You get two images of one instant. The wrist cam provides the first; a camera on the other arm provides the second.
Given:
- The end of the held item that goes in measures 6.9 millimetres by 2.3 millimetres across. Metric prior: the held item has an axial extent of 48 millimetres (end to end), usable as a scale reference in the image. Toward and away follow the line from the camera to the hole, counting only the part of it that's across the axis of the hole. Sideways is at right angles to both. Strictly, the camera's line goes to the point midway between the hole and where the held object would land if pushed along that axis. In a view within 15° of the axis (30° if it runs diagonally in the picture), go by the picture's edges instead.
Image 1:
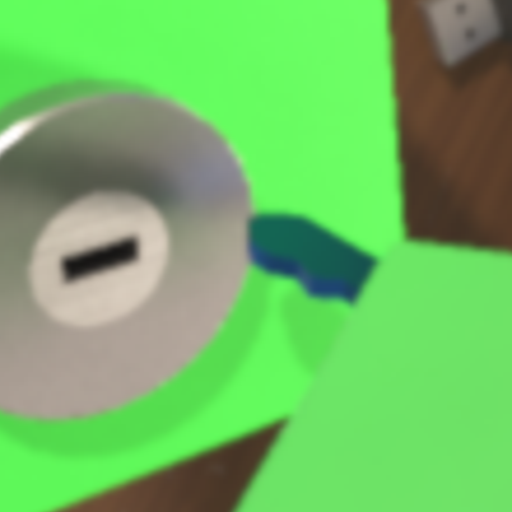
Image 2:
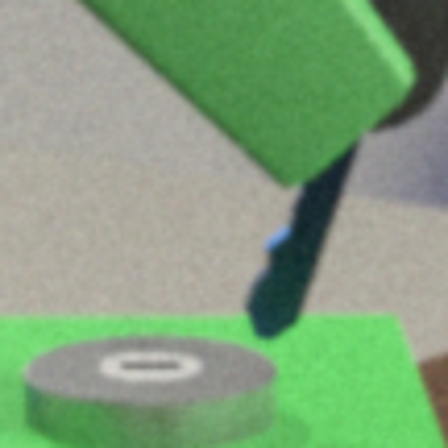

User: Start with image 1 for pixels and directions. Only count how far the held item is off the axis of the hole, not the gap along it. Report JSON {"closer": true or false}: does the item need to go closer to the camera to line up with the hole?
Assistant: {"closer": true}

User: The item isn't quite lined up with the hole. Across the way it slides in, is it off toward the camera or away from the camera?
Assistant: away

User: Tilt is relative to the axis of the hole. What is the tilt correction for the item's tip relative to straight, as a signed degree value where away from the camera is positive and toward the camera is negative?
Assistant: +18°

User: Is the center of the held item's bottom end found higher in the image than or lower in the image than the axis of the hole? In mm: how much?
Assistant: higher, 10.9 mm

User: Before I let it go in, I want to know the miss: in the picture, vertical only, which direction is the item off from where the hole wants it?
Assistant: Up
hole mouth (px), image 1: x=100, y=258
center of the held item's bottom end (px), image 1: x=253, y=225
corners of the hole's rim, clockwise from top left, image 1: x=59, y=257, x=137, y=233, x=140, y=260, x=63, y=285
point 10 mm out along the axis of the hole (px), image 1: x=142, y=297
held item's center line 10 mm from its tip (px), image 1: x=326, y=269
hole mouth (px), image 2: x=150, y=366
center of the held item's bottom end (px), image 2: x=262, y=335
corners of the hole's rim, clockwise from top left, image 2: x=120, y=363, x=180, y=362, x=180, y=369, x=120, y=369
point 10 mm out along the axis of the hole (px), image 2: x=150, y=283
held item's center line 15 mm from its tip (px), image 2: x=301, y=220
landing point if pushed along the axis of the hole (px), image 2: x=262, y=365
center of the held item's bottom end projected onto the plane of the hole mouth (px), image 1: x=237, y=213

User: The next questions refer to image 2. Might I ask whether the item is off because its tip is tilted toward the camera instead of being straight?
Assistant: No
